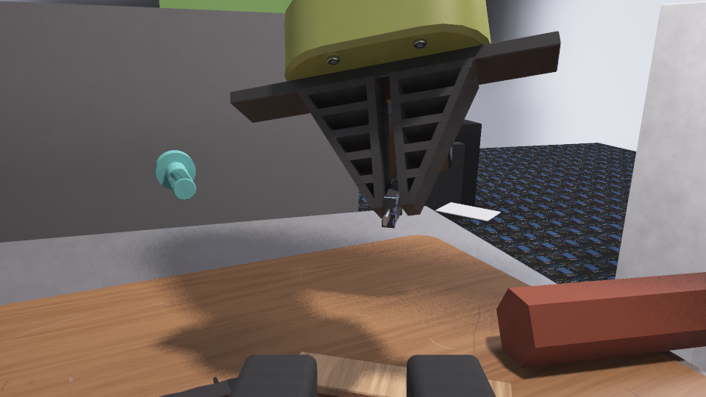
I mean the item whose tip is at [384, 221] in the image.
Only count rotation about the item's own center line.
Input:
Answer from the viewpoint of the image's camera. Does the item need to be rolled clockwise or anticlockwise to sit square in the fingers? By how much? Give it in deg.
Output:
12° anticlockwise
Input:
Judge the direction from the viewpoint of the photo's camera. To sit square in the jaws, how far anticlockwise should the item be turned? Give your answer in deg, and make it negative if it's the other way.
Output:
12
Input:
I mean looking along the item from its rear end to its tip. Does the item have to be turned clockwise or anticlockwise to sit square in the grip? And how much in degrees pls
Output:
12° clockwise
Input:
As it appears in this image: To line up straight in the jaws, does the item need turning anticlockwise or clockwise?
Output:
Anticlockwise
